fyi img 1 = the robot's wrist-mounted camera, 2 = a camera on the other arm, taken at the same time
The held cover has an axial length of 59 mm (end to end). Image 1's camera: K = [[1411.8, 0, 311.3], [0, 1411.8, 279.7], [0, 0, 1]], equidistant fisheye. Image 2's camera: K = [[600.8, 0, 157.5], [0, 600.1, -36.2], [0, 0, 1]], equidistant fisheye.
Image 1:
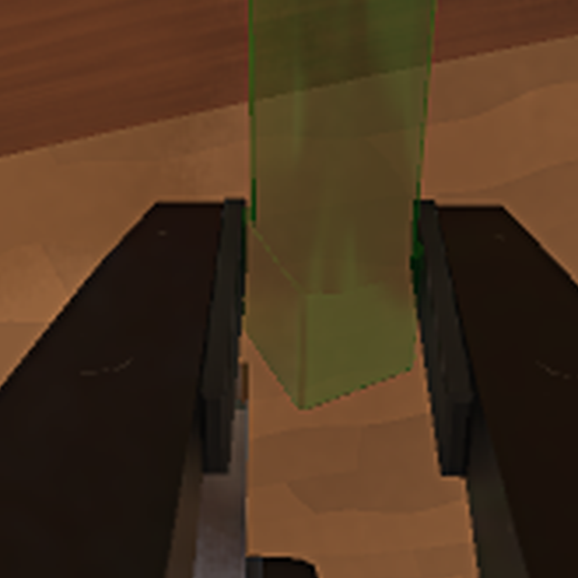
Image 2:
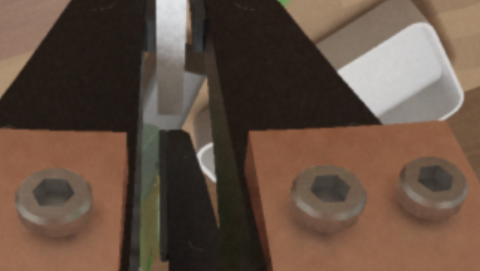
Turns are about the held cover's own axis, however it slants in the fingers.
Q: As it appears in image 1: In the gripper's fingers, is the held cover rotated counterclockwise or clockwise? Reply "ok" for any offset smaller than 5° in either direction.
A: counterclockwise
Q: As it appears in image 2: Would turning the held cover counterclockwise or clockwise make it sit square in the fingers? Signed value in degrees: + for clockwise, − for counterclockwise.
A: -28
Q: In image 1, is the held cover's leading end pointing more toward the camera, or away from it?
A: away
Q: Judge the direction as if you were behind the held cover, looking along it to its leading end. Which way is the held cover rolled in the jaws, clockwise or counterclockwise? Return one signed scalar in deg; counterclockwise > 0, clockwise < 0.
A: 28
